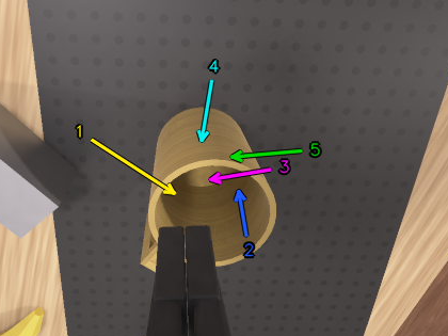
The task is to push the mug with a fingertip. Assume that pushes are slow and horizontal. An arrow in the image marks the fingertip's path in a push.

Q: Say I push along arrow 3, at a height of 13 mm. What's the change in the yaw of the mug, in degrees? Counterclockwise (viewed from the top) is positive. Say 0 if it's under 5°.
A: -19

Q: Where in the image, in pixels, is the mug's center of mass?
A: (199, 179)

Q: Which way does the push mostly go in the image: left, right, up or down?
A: left

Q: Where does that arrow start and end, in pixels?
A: From (269, 169) to (210, 179)
